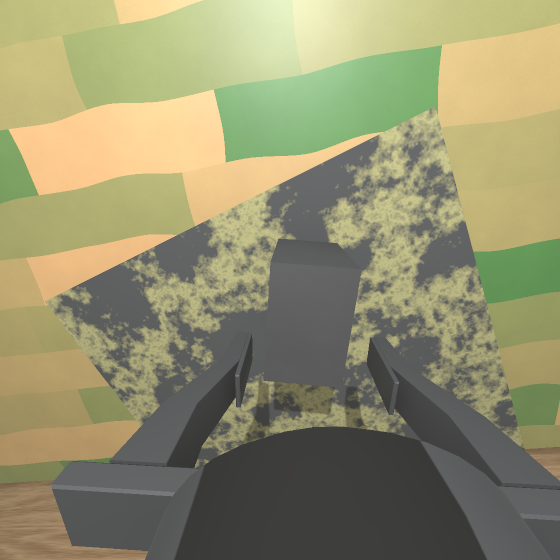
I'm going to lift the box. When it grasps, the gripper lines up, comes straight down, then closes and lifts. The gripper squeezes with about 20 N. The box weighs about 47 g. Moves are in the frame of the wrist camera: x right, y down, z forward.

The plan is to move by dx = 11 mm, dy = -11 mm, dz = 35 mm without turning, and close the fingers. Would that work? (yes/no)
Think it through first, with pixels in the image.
Open fingertips: [277, 312] and [367, 315]
Their height above the table: 40 mm
Way in: a finger hits the box at [272, 348].
Answer: no

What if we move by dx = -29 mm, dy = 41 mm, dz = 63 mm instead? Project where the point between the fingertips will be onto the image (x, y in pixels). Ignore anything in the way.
[259, 383]

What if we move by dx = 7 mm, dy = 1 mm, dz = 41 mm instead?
[313, 333]

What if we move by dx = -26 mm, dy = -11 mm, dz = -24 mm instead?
[248, 334]

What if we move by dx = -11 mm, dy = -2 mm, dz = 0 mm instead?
[286, 344]
